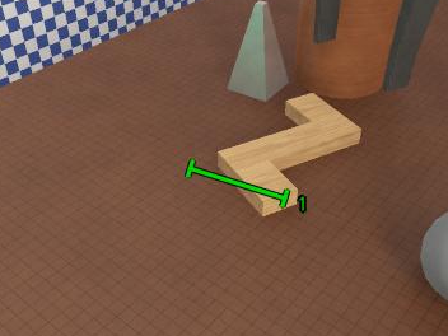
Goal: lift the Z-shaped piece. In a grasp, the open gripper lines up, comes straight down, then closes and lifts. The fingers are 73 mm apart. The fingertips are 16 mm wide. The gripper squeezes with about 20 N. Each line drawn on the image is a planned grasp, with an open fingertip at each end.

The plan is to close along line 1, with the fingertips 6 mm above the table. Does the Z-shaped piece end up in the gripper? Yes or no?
No
